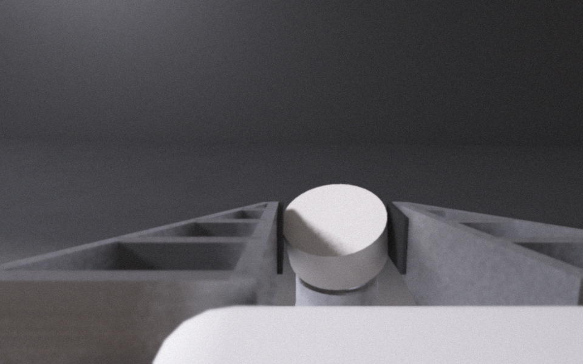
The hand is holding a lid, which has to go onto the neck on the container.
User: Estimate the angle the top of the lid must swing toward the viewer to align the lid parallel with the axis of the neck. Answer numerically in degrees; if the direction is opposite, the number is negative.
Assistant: -24
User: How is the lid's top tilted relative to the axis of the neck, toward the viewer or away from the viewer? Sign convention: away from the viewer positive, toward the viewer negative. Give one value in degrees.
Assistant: -24
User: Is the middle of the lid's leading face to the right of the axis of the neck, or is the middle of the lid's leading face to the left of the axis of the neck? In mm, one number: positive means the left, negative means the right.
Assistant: 0.0
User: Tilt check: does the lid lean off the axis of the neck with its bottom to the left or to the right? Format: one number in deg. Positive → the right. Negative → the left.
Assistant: 7
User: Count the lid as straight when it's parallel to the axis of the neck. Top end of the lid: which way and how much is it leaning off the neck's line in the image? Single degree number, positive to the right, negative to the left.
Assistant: -7°
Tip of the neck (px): (337, 273)
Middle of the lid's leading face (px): (337, 250)
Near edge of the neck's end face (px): (336, 293)
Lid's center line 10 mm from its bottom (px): (334, 229)
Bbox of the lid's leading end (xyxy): [289, 217, 388, 290]
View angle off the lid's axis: 43°
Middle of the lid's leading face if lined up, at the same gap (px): (337, 250)
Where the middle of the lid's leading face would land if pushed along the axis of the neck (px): (337, 273)
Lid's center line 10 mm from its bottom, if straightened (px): (338, 223)
